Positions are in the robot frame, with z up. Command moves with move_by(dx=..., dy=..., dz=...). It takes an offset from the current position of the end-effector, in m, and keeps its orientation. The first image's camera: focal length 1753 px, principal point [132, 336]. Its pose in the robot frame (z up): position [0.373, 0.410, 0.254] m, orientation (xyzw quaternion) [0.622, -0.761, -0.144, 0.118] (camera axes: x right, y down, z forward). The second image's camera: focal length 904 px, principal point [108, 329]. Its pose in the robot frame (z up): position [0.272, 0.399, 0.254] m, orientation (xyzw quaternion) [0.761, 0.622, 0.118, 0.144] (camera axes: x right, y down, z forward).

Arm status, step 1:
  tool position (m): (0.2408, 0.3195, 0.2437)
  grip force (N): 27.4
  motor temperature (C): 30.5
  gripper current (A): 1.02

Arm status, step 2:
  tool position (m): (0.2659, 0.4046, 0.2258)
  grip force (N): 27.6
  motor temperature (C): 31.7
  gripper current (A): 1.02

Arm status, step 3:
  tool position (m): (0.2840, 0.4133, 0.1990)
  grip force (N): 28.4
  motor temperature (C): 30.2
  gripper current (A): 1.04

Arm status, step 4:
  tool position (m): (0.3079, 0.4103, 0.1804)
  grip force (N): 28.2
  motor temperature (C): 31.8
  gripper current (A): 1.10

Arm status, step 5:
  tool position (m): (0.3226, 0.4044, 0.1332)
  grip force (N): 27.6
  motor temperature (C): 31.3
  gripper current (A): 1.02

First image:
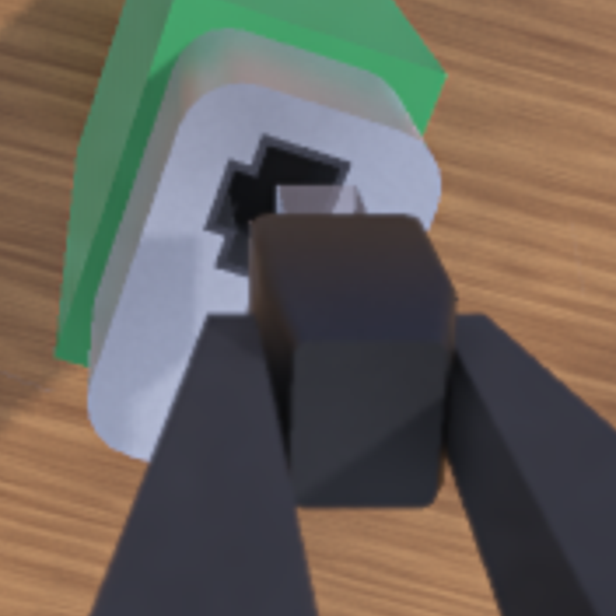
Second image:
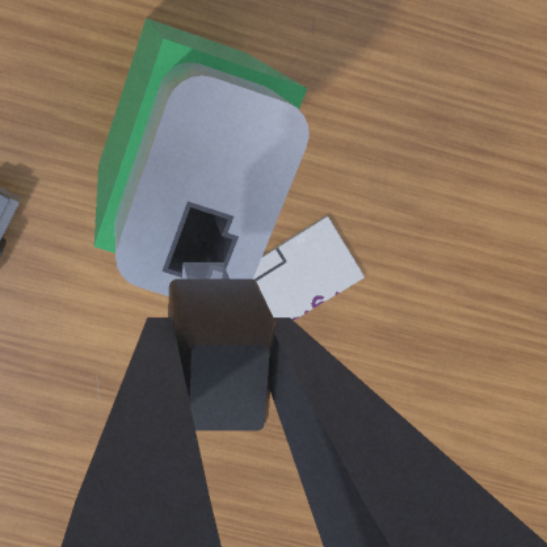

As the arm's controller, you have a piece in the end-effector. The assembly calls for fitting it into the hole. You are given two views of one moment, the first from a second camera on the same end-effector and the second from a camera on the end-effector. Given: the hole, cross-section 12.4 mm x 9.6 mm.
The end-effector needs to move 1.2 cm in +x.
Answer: move_by(dx=0.0120, dy=0.0000, dz=0.0000)

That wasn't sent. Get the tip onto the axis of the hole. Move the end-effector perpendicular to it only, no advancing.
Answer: move_by(dx=-0.0029, dy=0.0016, dz=0.0000)
